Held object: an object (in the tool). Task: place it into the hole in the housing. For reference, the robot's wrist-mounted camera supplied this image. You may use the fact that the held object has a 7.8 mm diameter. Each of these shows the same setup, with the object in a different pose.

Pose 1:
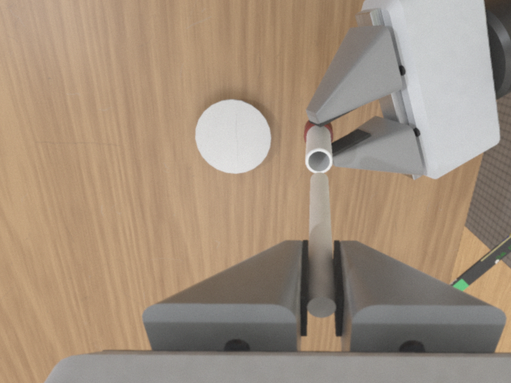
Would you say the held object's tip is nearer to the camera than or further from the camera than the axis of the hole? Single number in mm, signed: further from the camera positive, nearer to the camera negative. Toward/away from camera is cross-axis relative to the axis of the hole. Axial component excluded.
0.0
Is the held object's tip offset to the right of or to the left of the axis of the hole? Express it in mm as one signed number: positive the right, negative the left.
0.0
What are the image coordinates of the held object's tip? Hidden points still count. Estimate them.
[319, 180]

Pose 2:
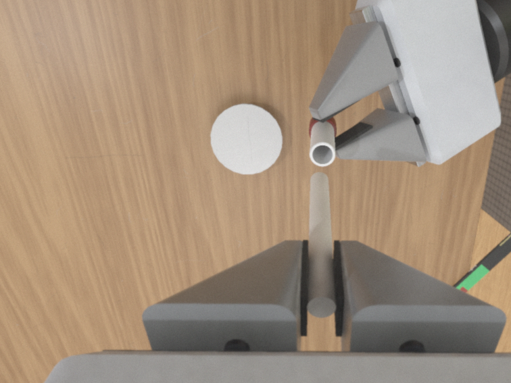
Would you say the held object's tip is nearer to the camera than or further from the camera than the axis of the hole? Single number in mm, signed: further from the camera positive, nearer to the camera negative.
-2.0
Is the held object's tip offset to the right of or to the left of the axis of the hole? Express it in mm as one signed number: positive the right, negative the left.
-1.3
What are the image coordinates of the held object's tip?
[319, 180]

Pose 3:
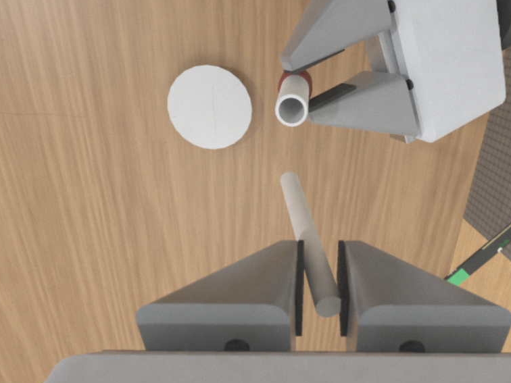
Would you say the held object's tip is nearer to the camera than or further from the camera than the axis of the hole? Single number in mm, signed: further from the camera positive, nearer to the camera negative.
28.5
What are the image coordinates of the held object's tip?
[289, 180]

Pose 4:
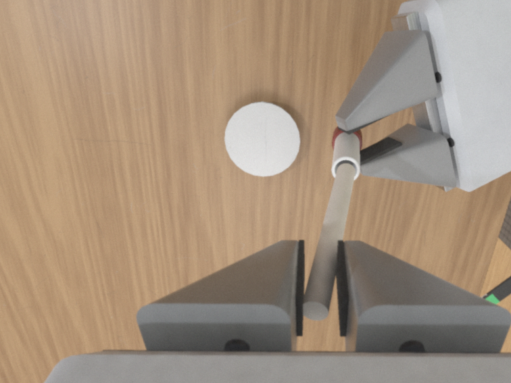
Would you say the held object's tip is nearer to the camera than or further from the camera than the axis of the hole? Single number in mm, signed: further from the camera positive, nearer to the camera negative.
-5.1
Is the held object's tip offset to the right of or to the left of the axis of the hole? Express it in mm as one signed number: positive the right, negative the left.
0.2
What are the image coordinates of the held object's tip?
[346, 171]

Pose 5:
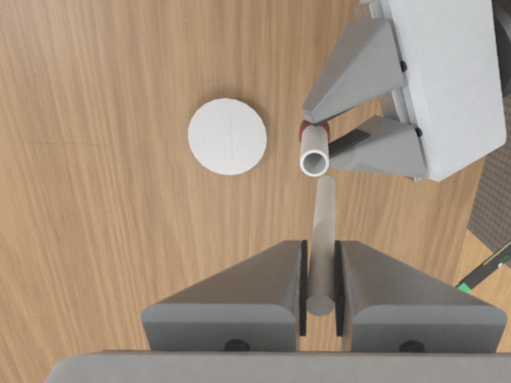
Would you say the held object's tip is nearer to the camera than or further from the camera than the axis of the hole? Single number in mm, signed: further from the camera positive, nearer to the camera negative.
5.9
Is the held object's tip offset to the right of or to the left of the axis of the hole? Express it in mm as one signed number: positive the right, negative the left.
4.9
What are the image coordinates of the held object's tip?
[326, 183]

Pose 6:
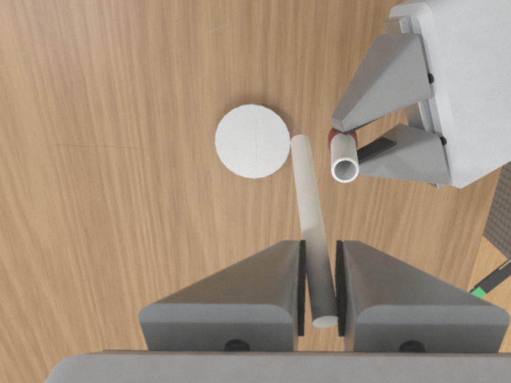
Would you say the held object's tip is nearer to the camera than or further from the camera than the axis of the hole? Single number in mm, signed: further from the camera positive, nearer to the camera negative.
-20.6
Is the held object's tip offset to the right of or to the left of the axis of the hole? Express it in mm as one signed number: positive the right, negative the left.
-19.6
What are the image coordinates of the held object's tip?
[300, 142]

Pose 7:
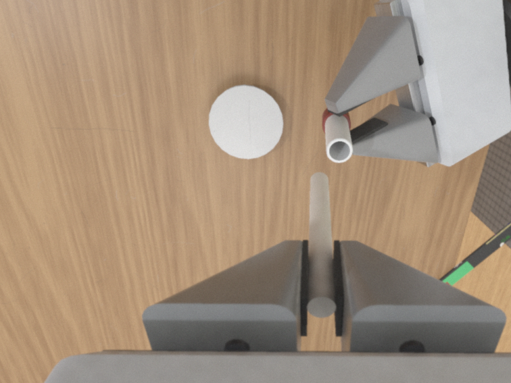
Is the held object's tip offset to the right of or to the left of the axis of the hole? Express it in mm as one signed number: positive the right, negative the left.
-10.1
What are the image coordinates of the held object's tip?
[319, 180]

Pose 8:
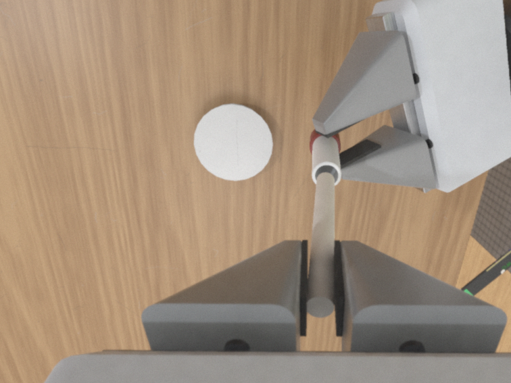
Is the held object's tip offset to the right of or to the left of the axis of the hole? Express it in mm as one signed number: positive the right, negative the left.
-0.6
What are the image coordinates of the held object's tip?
[325, 180]
